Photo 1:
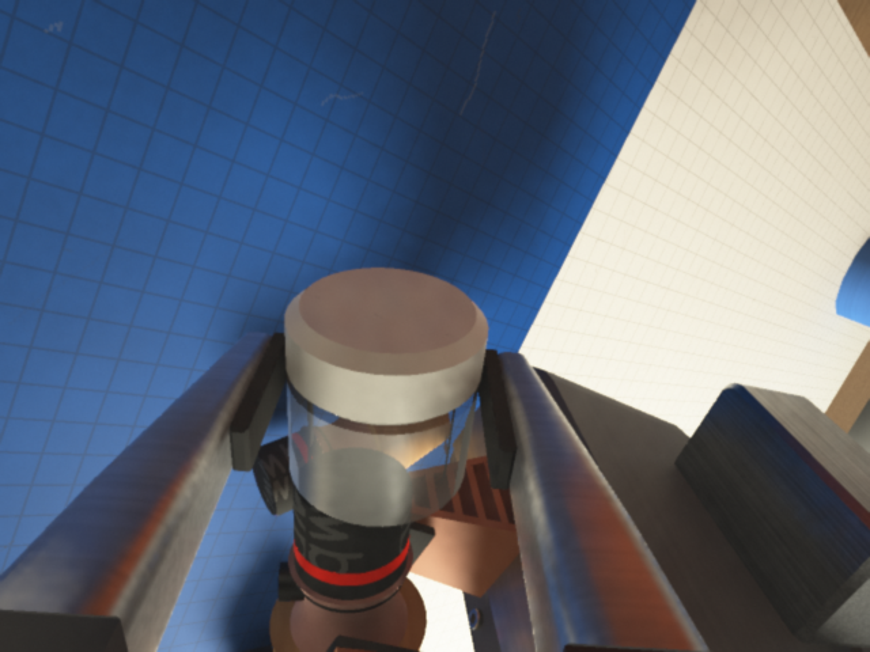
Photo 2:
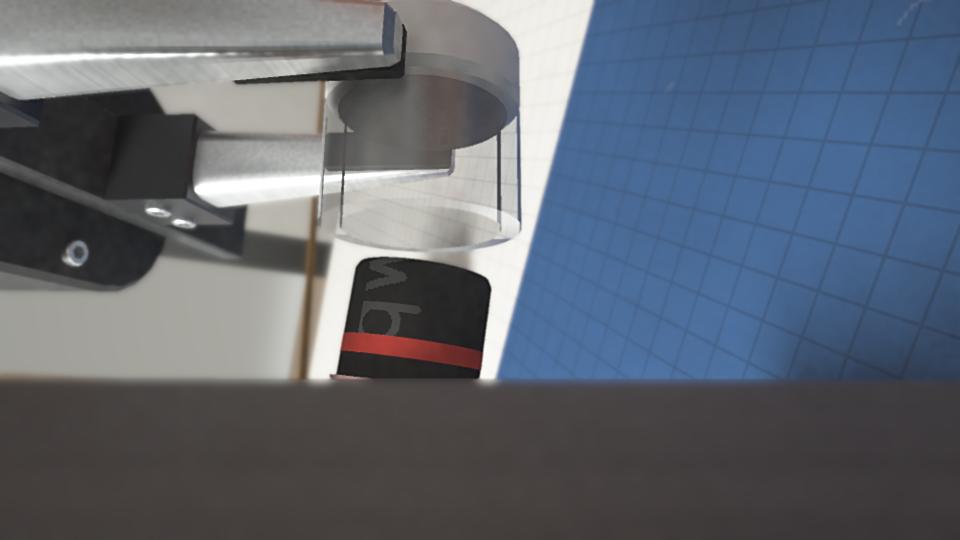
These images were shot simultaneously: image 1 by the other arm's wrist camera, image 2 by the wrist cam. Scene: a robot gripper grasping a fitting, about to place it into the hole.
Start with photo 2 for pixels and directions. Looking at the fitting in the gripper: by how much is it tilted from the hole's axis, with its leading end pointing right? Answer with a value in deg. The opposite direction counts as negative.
7.5
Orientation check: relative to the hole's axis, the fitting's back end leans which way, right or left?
Left
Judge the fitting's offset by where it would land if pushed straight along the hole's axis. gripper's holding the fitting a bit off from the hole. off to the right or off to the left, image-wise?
to the right
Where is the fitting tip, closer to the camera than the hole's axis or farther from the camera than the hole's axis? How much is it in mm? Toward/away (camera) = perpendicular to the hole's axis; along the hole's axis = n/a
4 mm farther
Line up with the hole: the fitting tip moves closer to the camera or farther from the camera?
Closer
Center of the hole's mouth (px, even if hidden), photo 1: [378, 456]
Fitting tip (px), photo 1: [353, 480]
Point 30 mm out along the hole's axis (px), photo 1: [370, 572]
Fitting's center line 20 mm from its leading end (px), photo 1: [351, 569]
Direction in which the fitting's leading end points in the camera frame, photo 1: [0.07, -0.92, -0.38]
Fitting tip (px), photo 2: [425, 273]
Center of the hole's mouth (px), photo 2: [421, 229]
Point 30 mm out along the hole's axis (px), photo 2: [416, 445]
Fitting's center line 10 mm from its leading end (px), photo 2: [414, 339]
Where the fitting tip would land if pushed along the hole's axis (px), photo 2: [425, 236]
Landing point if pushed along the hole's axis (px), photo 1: [354, 456]
